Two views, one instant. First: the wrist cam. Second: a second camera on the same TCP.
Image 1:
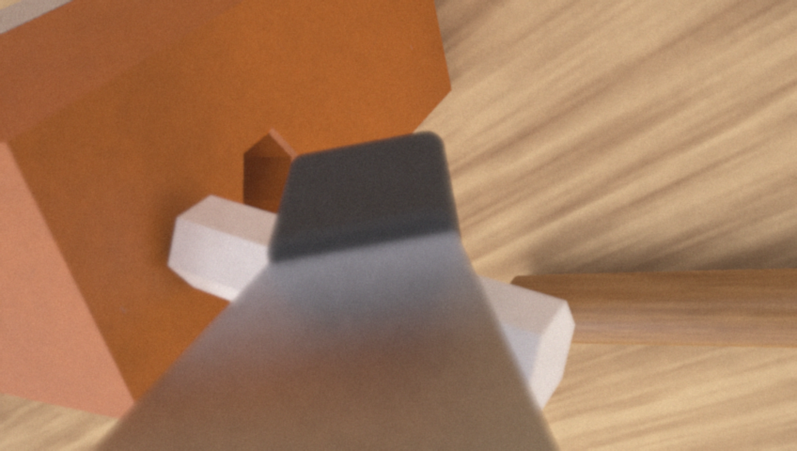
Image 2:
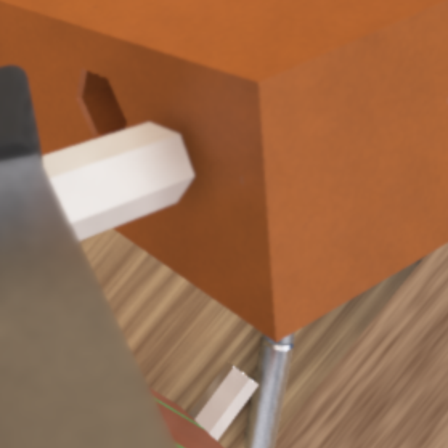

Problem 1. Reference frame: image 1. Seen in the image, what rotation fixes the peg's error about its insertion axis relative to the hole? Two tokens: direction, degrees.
anticlockwise 2.2
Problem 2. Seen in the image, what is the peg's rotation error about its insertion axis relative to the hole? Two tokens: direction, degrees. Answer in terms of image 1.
clockwise 2.2
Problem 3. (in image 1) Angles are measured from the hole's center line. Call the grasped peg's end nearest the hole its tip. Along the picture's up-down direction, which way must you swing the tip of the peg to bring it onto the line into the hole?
Downward
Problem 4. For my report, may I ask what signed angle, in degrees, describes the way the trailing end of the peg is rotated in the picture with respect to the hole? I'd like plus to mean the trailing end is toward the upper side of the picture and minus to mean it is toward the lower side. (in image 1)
-11.0°
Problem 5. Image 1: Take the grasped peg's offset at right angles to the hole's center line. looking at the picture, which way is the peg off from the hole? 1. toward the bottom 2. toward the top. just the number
1
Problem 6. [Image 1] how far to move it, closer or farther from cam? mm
farther, 15.1 mm
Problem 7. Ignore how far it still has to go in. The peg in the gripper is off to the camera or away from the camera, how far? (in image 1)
To the camera, 15.1 mm.
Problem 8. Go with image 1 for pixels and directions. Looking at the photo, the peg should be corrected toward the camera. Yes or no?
No
